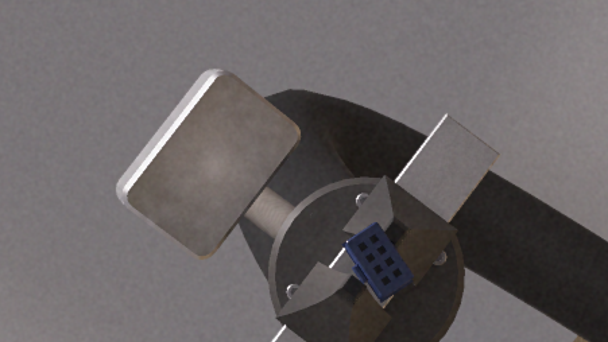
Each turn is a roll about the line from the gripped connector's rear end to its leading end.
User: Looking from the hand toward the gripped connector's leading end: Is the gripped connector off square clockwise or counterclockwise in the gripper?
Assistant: Counterclockwise
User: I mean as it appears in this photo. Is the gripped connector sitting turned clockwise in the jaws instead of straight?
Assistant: Yes
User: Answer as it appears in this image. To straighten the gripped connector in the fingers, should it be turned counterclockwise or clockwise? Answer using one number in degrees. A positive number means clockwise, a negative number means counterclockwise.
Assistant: -19
